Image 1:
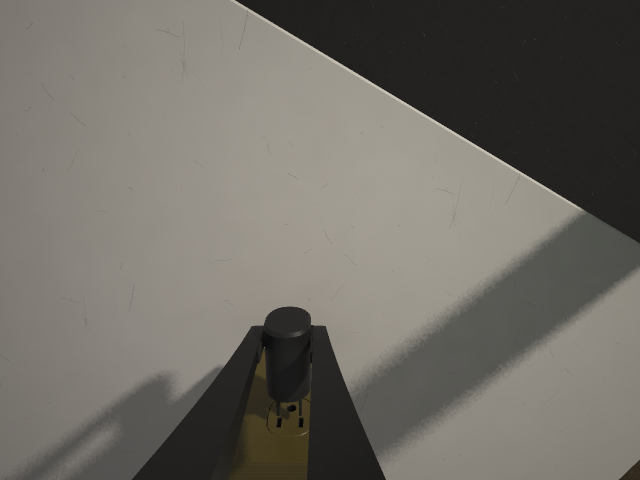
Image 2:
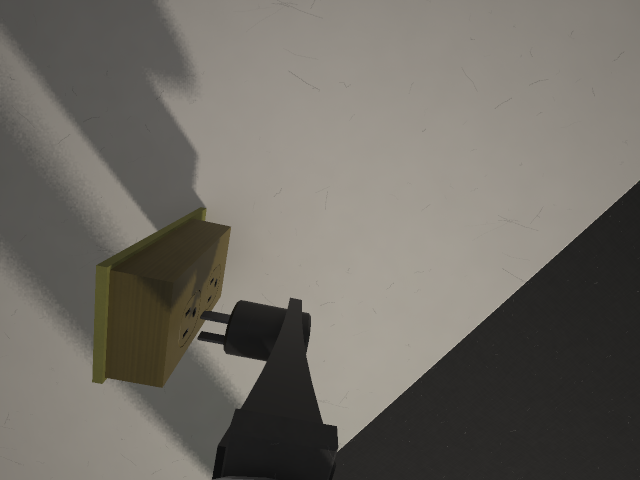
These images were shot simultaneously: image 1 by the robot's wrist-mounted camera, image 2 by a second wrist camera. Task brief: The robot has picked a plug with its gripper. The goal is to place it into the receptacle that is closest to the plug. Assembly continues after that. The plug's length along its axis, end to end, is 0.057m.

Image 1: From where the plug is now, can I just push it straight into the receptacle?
Yes. It's lined up and straight, so slide it straight in.
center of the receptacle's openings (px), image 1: (290, 415)
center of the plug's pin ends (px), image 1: (290, 405)
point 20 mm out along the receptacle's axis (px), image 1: (289, 387)
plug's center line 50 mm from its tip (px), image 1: (288, 331)
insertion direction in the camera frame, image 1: [0.00, 0.96, 0.28]
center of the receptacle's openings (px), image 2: (190, 317)
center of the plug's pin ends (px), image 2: (203, 320)
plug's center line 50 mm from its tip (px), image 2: (293, 337)
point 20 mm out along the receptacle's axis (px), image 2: (227, 324)
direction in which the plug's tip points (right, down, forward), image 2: [-0.98, -0.20, -0.06]
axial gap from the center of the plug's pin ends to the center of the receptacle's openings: 7 mm
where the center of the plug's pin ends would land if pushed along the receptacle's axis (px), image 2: (190, 317)
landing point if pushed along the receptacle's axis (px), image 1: (290, 415)
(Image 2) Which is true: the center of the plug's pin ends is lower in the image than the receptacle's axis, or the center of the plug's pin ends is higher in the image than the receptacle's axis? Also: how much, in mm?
0 mm
